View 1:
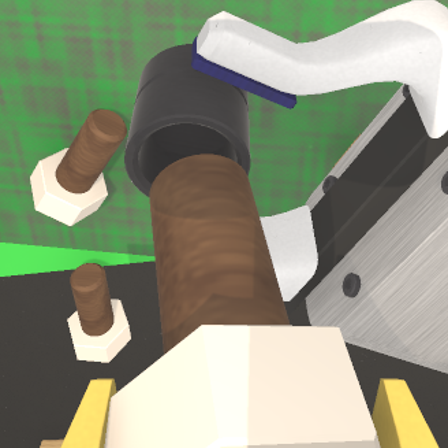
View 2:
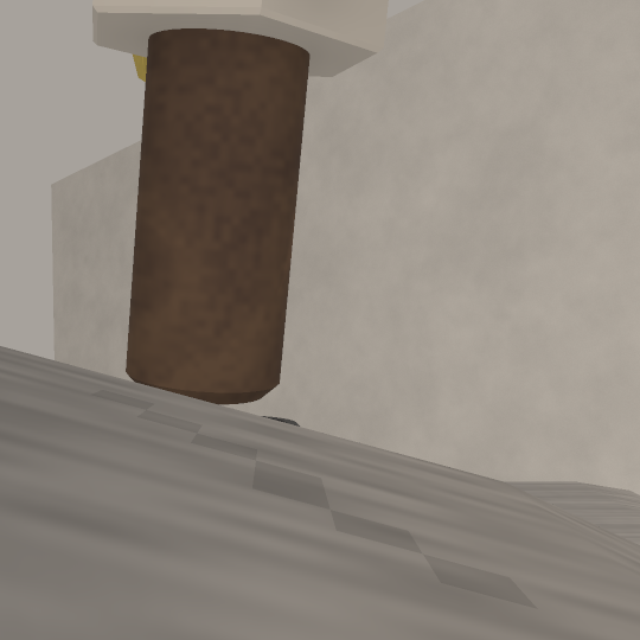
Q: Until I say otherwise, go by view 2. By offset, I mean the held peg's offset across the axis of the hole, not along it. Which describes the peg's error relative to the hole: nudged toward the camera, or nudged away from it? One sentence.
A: It's nudged toward the camera.

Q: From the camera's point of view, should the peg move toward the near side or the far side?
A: Toward the far side.

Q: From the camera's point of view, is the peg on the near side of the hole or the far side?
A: The near side.

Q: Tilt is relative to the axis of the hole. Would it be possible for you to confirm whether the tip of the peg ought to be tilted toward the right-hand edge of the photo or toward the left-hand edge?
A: It ought to be tilted toward the right-hand edge.

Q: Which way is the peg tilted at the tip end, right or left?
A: Left

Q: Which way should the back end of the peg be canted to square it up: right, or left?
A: It should be canted left.

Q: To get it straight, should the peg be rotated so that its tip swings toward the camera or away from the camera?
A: Toward the camera

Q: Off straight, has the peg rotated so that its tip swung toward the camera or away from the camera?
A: Away from the camera

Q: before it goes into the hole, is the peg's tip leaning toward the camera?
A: no
